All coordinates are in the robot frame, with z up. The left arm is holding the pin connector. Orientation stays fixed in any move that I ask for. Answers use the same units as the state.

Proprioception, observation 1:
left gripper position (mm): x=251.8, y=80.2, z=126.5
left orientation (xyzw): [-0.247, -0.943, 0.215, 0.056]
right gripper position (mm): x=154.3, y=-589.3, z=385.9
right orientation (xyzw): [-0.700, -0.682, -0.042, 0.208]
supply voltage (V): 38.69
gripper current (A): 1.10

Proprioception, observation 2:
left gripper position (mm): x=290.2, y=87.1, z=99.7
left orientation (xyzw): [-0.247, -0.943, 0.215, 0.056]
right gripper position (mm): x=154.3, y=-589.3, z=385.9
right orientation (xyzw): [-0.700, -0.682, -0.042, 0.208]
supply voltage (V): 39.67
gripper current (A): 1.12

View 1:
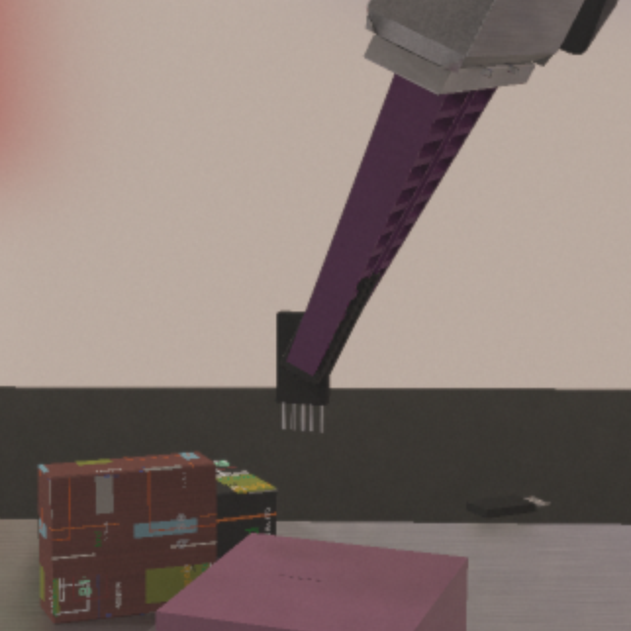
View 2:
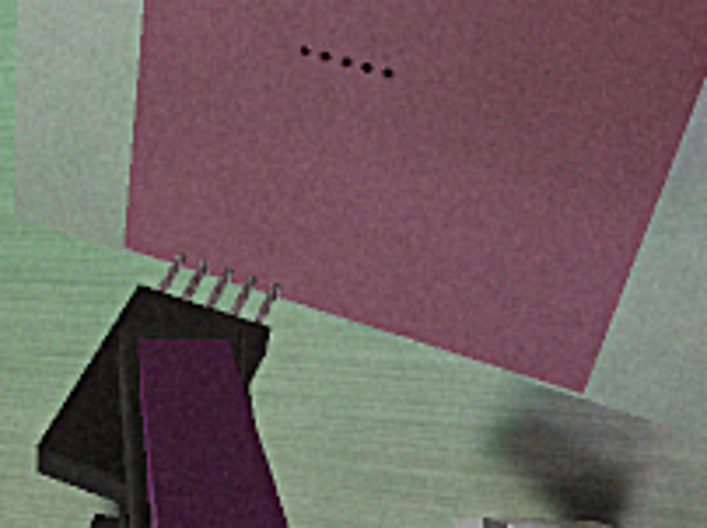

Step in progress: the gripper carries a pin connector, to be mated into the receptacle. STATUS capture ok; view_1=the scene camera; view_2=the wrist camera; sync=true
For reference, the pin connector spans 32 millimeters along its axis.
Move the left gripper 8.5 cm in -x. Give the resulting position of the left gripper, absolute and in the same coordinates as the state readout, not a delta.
x=205.2, y=87.1, z=99.7
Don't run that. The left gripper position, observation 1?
x=251.8, y=80.2, z=126.5
